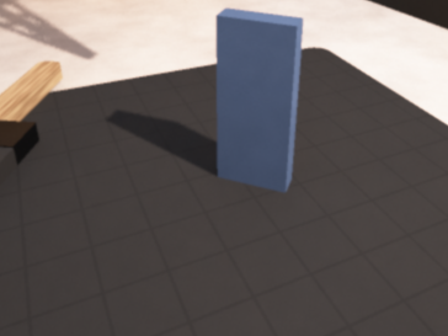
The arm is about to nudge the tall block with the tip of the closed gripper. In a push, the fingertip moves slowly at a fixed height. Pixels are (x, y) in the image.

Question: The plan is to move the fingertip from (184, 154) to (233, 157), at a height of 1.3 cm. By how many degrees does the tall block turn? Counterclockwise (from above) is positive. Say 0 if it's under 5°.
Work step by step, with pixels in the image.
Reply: In the image, it goes mostly right.
The center of mass is at (256, 104). Projected to the push's height, it's at (255, 159).
The push's line passes through the center of mass.
Pushing right, through the center of mass, slides it with almost no turn.
Answer: 0
